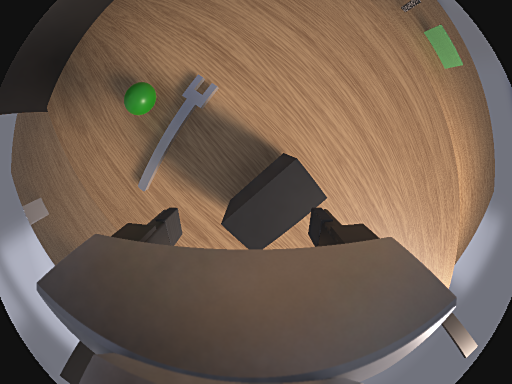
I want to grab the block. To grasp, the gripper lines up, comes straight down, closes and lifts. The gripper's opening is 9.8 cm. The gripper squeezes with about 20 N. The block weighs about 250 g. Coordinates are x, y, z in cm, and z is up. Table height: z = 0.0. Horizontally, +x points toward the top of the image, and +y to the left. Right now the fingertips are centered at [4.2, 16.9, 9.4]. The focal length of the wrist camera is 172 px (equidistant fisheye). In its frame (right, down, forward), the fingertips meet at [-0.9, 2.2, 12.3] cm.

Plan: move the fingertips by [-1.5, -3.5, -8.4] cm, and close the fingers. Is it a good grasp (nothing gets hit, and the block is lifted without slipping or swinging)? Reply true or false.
false
